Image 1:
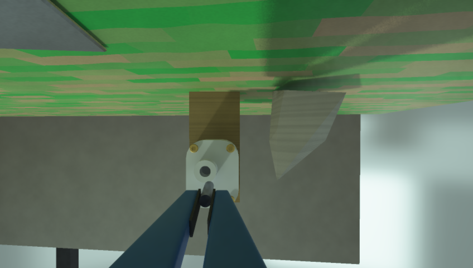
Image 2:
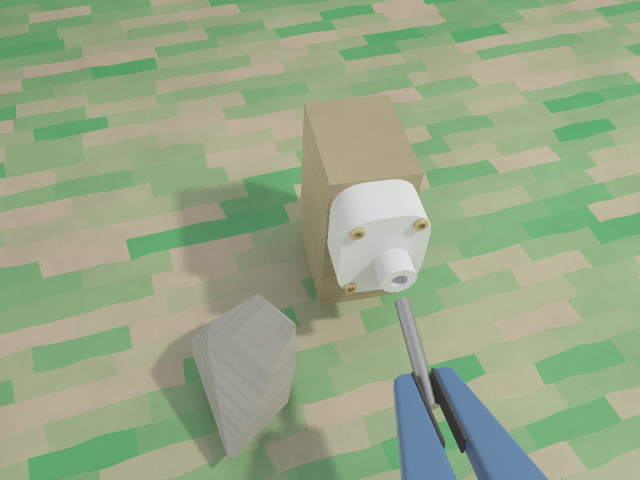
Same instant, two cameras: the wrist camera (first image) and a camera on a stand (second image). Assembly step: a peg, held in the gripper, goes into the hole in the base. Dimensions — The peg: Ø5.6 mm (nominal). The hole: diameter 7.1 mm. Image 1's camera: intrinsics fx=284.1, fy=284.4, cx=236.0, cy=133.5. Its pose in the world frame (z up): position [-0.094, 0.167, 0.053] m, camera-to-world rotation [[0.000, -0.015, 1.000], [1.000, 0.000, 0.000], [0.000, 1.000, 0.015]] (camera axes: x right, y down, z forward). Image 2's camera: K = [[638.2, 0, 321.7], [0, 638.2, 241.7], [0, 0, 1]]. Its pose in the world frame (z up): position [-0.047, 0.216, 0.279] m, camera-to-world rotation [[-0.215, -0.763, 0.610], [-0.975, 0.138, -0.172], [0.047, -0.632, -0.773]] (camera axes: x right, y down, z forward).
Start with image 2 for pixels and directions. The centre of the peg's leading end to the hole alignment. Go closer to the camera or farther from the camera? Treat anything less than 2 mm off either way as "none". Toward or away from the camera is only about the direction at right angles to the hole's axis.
Farther
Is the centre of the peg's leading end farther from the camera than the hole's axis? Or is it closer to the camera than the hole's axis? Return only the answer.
Closer
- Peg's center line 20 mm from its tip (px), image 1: [207, 192]
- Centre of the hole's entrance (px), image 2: [399, 281]
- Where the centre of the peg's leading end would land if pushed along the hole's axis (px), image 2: [391, 272]
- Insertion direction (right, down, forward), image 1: [0.00, -0.01, 1.00]
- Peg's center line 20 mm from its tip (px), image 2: [415, 350]
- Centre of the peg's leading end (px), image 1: [209, 185]
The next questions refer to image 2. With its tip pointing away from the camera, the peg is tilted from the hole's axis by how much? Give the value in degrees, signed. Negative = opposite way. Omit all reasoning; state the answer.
-1
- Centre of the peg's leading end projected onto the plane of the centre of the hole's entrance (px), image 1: [211, 181]
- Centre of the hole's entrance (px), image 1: [205, 171]
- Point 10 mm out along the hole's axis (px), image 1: [203, 174]
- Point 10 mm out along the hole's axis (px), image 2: [406, 302]
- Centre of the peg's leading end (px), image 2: [401, 301]
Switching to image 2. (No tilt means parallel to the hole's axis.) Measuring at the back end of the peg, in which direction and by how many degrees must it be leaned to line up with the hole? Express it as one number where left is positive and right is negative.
-4°
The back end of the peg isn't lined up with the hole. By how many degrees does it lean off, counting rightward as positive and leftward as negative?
-4°
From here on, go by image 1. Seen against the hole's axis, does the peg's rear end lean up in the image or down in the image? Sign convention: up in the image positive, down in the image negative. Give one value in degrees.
2
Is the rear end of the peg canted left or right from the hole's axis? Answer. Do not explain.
Right
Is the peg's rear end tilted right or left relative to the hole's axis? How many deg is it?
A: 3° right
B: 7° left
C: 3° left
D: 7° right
A
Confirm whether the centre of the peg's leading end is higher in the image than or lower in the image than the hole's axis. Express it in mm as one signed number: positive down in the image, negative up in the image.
6.5
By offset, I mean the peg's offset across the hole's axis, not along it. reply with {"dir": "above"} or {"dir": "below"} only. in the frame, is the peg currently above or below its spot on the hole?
{"dir": "below"}
